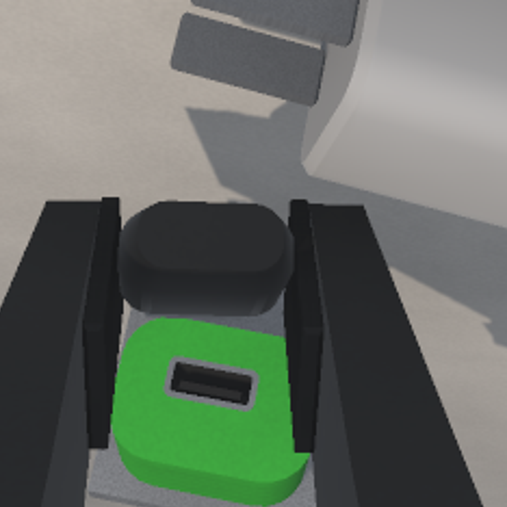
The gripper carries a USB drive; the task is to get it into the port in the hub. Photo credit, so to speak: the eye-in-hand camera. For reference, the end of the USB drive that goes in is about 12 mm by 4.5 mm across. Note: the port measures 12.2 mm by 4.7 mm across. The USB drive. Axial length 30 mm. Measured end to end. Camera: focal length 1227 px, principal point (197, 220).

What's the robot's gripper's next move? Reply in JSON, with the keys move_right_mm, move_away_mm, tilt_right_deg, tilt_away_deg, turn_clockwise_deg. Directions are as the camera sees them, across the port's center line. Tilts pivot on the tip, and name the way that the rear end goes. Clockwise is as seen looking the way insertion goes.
{"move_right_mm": 2.1, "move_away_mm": 1.3, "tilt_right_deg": -4, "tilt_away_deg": 8, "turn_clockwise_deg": 11}
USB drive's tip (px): (194, 301)
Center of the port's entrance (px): (211, 383)
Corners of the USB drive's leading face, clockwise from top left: (146, 282), (242, 285), (242, 320), (145, 317)
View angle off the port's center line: 17°
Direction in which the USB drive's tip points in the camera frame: [-0.06, 0.28, 0.96]
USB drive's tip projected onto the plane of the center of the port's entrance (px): (198, 391)
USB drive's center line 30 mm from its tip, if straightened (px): (190, 198)
